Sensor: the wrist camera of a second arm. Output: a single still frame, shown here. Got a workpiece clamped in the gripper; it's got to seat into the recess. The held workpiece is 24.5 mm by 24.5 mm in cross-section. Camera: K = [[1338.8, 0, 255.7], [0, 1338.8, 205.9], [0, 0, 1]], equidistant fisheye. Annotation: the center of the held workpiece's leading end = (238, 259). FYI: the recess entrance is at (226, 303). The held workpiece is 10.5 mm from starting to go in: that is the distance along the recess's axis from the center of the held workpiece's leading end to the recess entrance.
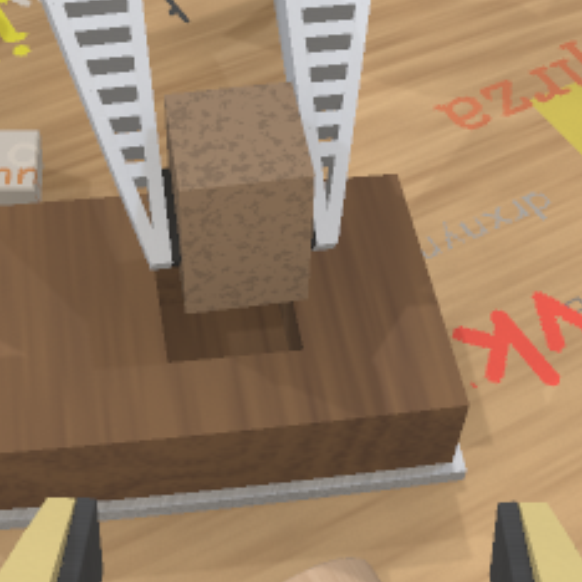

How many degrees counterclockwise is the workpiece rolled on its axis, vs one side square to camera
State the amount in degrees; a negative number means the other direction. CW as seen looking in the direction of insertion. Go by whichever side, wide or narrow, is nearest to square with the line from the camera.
8
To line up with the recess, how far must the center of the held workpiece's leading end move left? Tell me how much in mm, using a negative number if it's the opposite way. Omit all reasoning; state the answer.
2.0
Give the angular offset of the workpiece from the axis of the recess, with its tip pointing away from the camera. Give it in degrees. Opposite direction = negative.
3
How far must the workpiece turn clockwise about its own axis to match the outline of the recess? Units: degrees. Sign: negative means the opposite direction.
0
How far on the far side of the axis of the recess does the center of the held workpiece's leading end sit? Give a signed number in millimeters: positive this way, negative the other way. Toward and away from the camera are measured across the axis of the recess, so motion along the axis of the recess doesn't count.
3.3
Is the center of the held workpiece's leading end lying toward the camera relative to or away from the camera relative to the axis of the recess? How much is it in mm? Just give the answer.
away, 3.3 mm
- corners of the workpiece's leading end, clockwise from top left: (171, 220), (287, 207), (307, 299), (185, 314)
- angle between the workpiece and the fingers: 60 degrees
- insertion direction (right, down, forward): [-0.05, 0.69, 0.73]
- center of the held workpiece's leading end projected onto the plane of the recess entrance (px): (236, 291)
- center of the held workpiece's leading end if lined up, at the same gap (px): (227, 270)
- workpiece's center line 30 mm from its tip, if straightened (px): (243, 153)
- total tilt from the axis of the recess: 4 degrees
